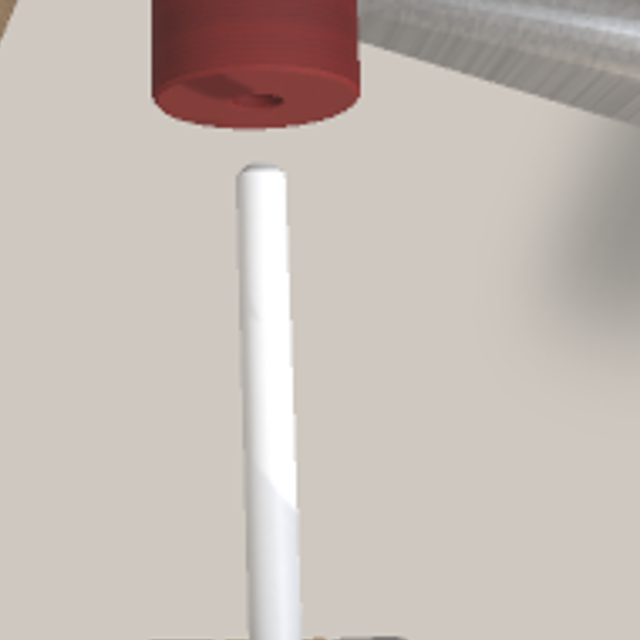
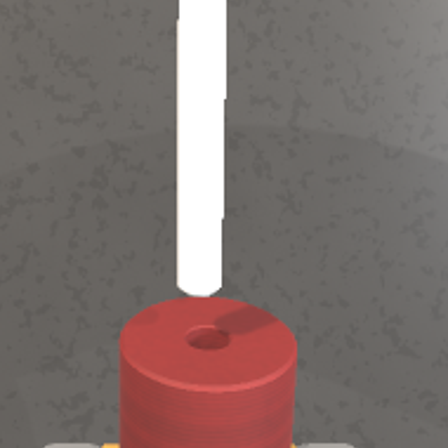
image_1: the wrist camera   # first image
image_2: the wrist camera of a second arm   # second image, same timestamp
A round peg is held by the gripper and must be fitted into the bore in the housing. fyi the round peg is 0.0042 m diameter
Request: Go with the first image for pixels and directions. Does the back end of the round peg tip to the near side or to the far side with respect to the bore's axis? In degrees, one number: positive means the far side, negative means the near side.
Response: 0.8
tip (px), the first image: (260, 166)
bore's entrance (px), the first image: (256, 102)
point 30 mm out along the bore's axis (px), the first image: (263, 466)
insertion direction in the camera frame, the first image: [-0.01, -0.98, 0.22]
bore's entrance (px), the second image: (207, 337)
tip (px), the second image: (199, 290)
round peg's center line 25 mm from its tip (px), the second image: (202, 37)
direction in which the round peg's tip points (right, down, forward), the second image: [0.01, 0.95, 0.31]
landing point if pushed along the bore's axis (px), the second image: (197, 339)
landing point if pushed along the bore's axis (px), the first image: (258, 105)
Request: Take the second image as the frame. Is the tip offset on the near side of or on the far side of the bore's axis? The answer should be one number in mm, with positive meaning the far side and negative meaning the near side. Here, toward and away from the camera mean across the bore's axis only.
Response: 0
